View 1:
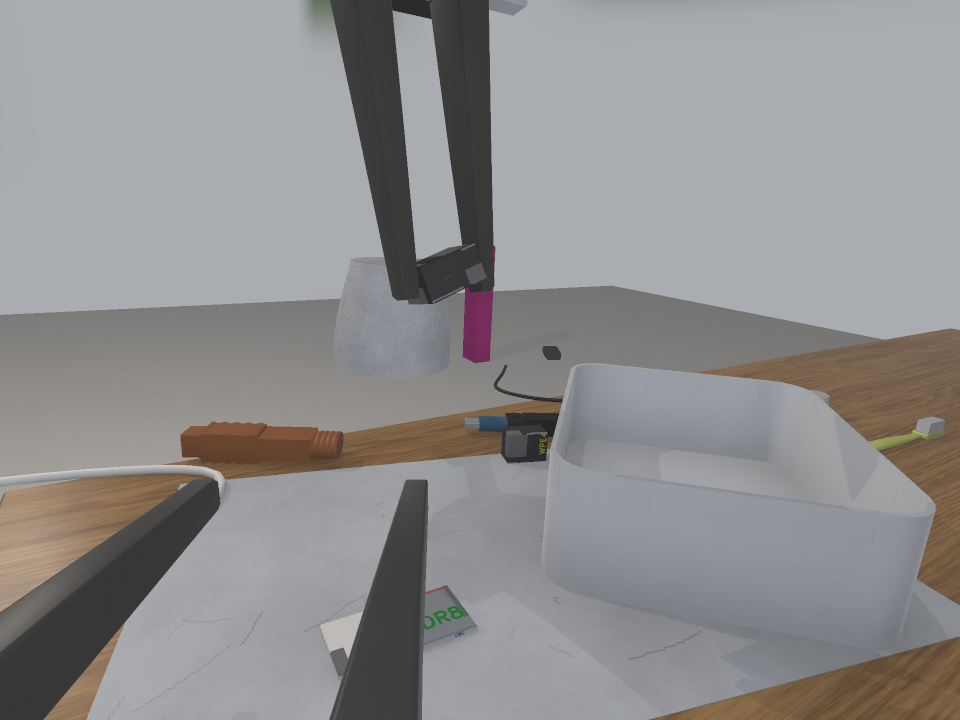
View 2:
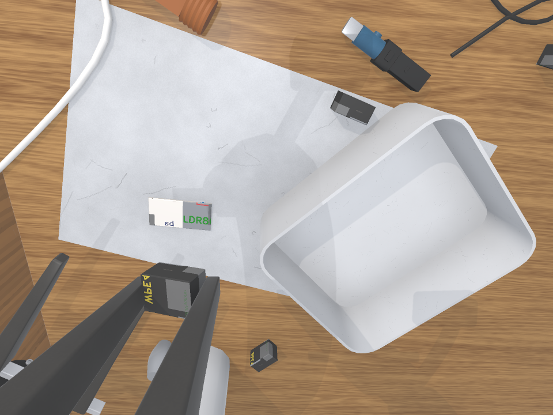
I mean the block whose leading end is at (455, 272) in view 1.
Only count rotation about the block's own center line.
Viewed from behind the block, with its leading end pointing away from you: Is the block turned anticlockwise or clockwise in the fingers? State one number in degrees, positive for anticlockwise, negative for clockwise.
-17.4
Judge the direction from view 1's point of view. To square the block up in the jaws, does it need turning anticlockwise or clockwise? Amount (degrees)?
17.4 degrees clockwise
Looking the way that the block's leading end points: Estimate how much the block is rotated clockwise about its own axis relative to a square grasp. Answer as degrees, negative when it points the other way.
+17.4
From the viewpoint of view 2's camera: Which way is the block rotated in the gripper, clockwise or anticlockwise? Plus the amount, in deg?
17.4 degrees clockwise
